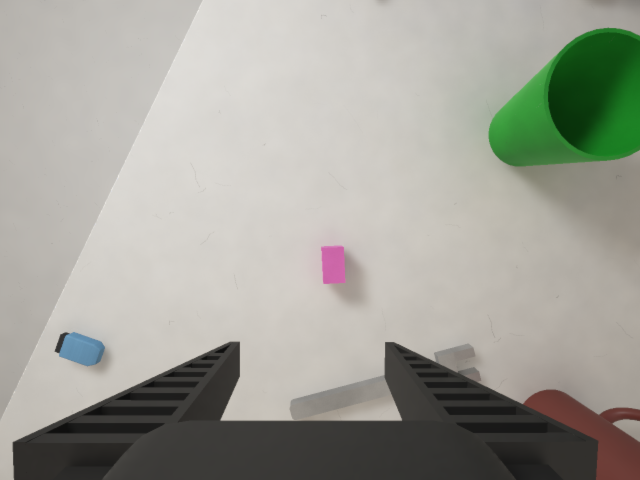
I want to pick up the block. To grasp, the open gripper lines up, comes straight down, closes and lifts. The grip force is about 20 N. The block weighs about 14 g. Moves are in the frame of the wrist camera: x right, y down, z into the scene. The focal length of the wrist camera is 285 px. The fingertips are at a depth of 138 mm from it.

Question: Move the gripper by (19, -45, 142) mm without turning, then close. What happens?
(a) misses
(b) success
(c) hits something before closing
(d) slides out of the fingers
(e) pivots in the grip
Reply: b

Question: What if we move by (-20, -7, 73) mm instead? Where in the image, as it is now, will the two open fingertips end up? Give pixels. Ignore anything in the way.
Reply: (240, 307) and (335, 308)

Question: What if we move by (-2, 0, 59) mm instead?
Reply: (261, 323) and (363, 323)
